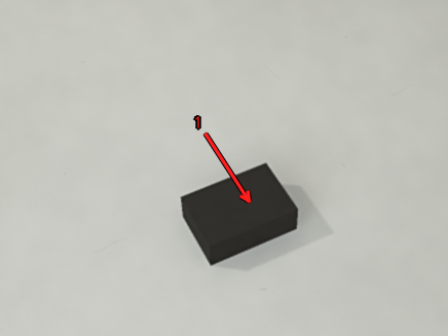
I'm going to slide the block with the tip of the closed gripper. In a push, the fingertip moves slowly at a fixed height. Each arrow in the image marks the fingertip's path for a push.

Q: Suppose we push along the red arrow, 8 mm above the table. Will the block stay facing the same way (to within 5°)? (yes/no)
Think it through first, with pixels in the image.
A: The push goes from (205, 134) to (249, 201).
In the image, it goes mostly down.
The center of mass is at (239, 213).
The push's line passes right of the center of mass.
Pushing down, right of the center of mass, turns it clockwise.
Answer: no
